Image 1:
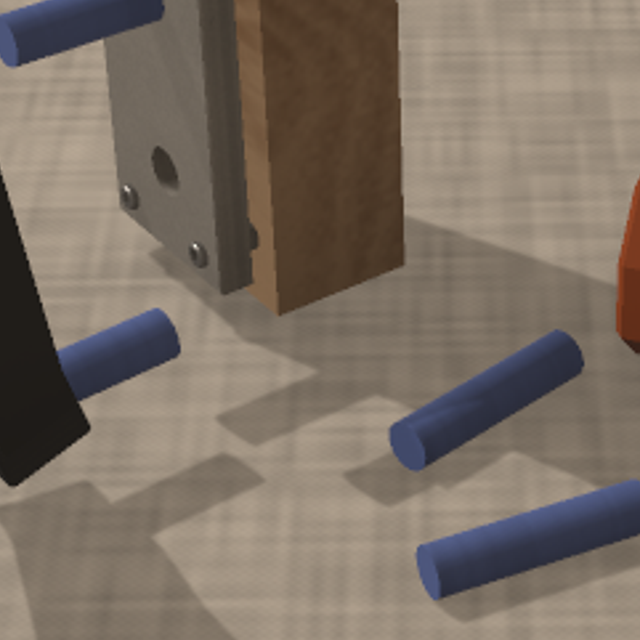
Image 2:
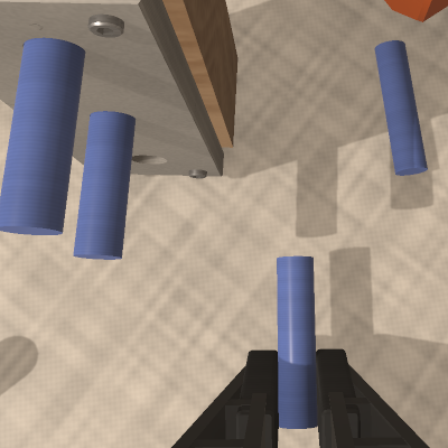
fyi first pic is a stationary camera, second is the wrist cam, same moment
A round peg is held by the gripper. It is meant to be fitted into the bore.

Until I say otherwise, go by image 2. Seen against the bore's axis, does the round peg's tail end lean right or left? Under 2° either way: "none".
right
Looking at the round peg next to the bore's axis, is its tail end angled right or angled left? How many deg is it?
right, 3°
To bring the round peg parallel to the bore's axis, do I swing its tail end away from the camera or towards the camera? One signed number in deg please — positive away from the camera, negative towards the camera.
0
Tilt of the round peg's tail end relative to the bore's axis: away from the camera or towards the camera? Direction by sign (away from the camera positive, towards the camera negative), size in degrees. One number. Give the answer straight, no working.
0
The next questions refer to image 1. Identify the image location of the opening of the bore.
[165, 171]
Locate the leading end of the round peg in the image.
[165, 333]
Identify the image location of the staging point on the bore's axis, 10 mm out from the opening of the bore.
[111, 190]
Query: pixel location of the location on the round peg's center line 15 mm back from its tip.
[80, 370]
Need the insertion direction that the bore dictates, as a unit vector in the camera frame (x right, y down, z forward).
[0.78, -0.34, 0.52]
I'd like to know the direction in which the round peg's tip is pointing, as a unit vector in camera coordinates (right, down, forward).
[0.76, -0.37, 0.54]
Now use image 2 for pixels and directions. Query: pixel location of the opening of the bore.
[148, 159]
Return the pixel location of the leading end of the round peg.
[295, 257]
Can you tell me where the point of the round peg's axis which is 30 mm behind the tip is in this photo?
[297, 401]
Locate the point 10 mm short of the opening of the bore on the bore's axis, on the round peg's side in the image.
[144, 202]
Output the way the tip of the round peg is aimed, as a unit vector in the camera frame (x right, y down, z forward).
[-0.01, -0.96, 0.29]
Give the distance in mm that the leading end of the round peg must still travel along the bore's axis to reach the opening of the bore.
20.8 mm
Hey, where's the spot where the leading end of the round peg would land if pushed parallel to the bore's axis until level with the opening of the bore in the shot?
[297, 167]
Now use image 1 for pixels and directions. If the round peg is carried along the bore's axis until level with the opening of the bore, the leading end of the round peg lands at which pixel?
[280, 287]
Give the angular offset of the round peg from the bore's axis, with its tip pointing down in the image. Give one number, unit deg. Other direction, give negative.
-2
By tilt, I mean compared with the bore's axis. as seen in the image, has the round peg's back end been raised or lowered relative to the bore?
it's been lowered.
